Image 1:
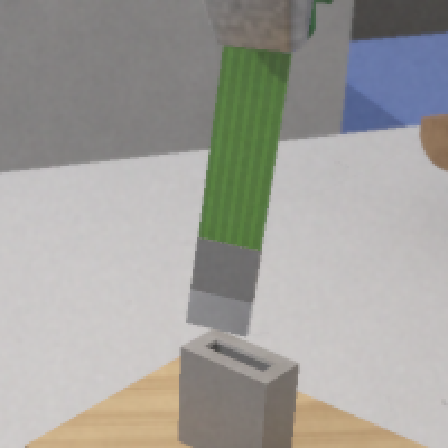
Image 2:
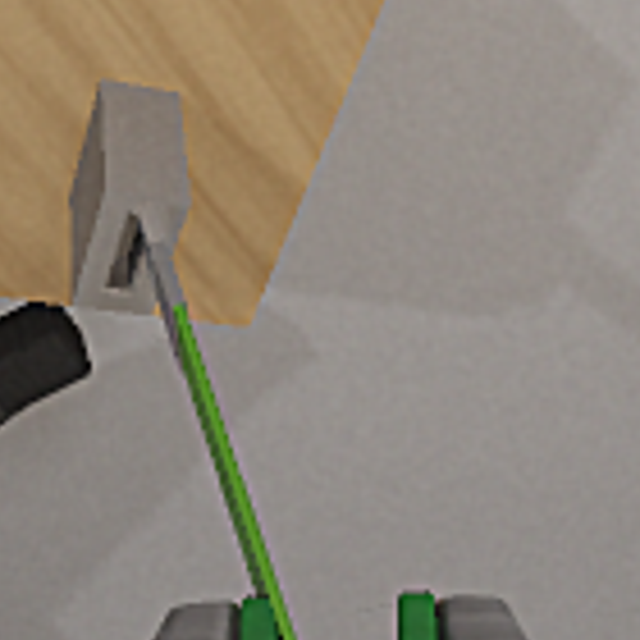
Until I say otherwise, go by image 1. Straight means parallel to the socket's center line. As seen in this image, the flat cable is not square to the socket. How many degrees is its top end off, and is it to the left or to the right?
5 degrees, to the right
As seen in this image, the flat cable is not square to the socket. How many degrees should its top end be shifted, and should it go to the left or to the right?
5 degrees, to the left
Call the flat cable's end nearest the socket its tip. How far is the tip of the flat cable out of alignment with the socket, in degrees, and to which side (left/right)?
5 degrees, left
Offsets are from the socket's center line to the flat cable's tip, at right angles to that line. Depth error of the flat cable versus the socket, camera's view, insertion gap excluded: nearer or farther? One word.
farther
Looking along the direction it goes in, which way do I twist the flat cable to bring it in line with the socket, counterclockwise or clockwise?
Twist it 20° clockwise.
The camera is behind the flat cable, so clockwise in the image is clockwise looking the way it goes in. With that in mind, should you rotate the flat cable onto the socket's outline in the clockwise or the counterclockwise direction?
Rotate it in the clockwise direction.
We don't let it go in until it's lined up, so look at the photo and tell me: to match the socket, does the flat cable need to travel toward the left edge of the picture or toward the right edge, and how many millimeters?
Toward the right edge, 2.7 mm
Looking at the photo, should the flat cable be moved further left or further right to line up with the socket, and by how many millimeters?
Further right, 2.7 mm
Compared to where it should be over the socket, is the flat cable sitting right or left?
left
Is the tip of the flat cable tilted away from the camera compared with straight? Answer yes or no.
no
